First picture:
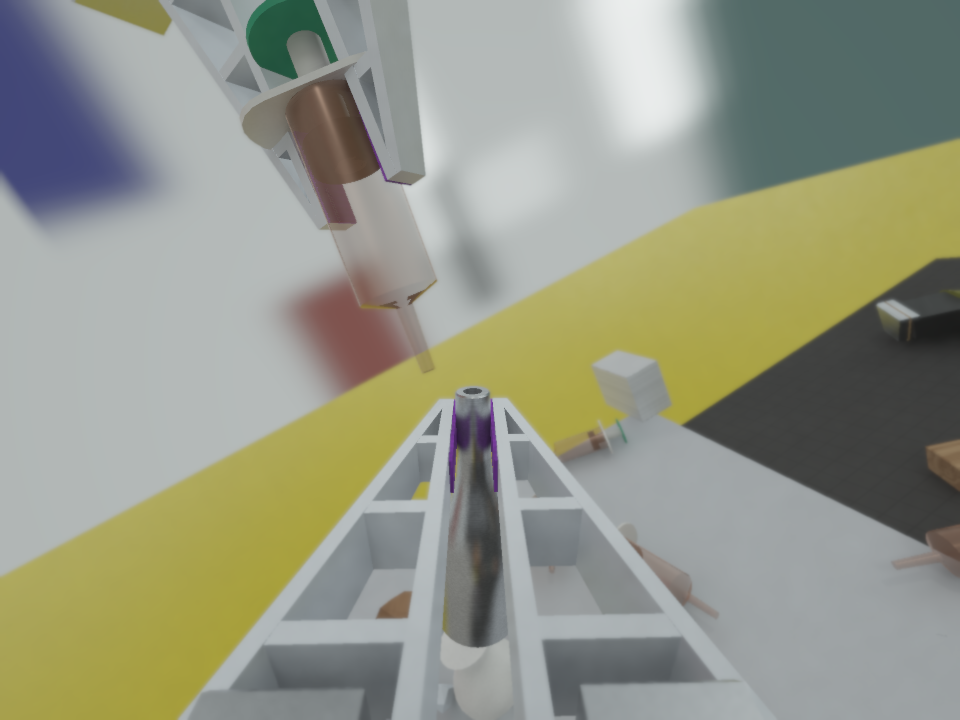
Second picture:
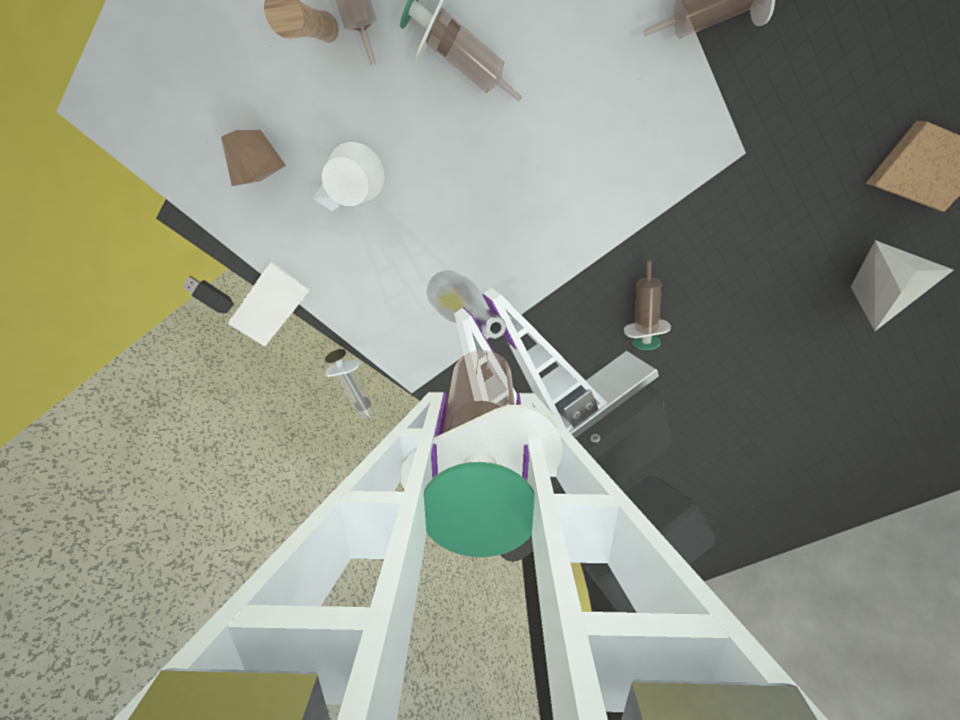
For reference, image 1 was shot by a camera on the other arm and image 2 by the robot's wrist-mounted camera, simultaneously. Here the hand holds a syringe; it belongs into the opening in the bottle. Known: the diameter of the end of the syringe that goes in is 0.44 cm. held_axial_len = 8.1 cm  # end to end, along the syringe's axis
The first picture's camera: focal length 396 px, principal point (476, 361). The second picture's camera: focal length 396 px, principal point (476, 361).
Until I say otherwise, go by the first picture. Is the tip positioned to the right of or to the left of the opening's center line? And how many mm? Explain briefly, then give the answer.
Tip at (428, 371), opening at (472, 391)
Gap along the axis ≈ 6.3 mm
Pushed straight in, it lands at (430, 395)
Its miss has a component of 42.7 px to the left
Scale that way ≈ 3.95 px/mm
Offset = 42.7 / 3.95 = 10.8 mm
Answer: left, 10.8 mm
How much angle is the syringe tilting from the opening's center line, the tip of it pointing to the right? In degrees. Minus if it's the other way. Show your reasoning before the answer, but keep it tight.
Tip at (428, 371)
50 mm back along its center line: (353, 172)
If it were straight, that would be at (417, 146)
The difference has a component of 71.1 px to the left
At about 4.51 px/mm, that's 71.1 / 4.51 = 15.8 mm
Its rear end leans asin(15.8 / 50) = 18° that way, so its tip points to the right
Answer: 18
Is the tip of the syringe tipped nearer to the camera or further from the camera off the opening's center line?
nearer
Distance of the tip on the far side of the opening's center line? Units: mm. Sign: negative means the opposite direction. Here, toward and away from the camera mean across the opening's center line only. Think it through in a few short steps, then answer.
The first picture: tip at (428, 371), opening at (472, 391)
The second picture: tip at (482, 353), opening at (495, 327)
Let g be the gap along the axis, d the offset away from the first picture's camera, and s the offset to the right in the first picture
s ≈ -10.8 mm
In the first picture it looks 5.2 mm out along the axis: 0.95 g + 0.33 d + 0.02 s = 5.2
In the second picture it looks 1.9 mm out along the axis: 0.48 g - 0.84 d + 0.25 s = 1.9
Solving: g = 6.3 mm, d = -1.9 mm
Answer: -1.9
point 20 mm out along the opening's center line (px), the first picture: (470, 313)
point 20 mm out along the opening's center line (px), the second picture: (517, 344)
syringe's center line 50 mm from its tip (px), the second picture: (480, 426)
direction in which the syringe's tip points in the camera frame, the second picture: [0.02, -0.41, 0.91]
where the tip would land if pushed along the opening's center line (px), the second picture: (477, 348)
